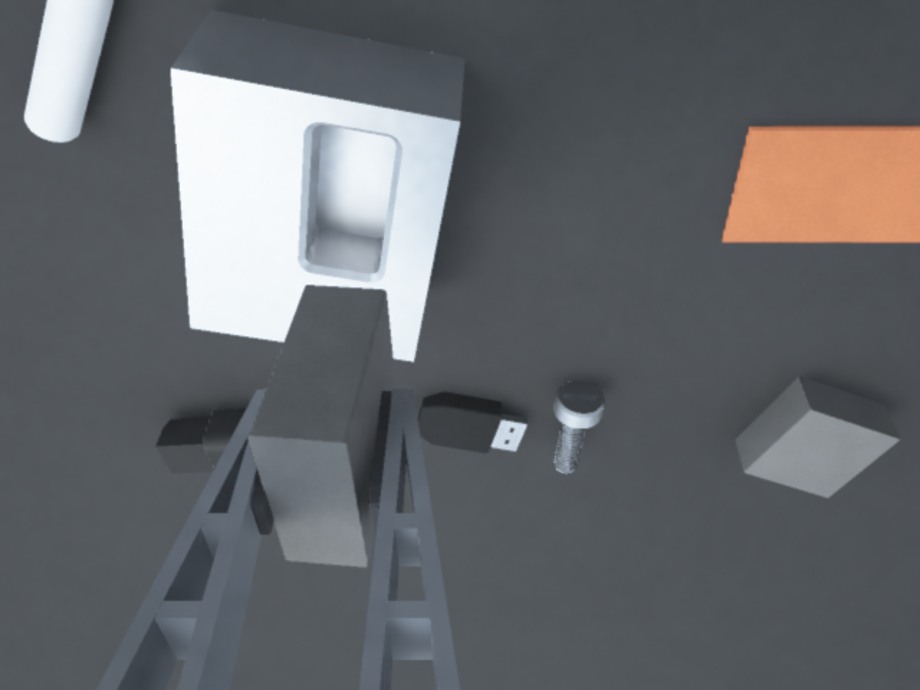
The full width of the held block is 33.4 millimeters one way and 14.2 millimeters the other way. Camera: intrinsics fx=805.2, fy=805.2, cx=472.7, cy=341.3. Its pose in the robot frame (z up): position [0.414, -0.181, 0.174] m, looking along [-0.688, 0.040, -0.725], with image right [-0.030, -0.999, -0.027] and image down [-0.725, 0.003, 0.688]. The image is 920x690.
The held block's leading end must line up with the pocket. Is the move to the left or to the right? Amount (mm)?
Left, 7.7 mm
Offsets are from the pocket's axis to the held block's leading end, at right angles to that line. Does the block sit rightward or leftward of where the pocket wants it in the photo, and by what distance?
Rightward, 7.7 mm
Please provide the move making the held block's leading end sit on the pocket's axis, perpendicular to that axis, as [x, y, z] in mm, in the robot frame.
[4.6, 6.6, 0.0]
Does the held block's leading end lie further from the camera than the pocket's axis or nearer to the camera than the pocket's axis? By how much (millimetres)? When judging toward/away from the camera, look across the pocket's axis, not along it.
Further, 2.5 mm
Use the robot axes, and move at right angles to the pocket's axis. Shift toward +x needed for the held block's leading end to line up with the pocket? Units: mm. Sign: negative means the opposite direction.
4.6
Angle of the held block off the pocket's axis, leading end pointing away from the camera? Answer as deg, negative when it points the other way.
-2
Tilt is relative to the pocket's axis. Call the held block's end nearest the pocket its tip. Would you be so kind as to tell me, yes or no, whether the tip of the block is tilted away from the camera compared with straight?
No
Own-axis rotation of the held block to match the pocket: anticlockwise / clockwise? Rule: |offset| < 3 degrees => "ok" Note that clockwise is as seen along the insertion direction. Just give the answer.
Clockwise
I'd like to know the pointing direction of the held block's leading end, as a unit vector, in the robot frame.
[0.01, -0.07, -1.00]
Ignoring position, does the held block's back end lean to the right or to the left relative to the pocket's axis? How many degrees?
Left, 3 degrees
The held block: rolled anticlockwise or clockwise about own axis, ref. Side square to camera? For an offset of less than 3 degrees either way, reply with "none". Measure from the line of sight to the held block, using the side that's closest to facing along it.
Anticlockwise
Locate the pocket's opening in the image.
x=347, y=208
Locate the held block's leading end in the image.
x=355, y=355
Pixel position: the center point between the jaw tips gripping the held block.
x=337, y=404
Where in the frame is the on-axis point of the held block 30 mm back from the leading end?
x=317, y=491
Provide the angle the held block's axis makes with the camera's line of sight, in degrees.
47 degrees
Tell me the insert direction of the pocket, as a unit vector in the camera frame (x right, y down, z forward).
[0.03, -0.69, 0.72]
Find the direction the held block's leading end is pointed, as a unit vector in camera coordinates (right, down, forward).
[0.09, -0.70, 0.71]
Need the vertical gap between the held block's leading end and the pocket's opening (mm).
40.8 mm
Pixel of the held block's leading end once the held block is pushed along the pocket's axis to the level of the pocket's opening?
x=380, y=226
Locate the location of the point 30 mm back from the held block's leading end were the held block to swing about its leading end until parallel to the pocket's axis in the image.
x=329, y=490
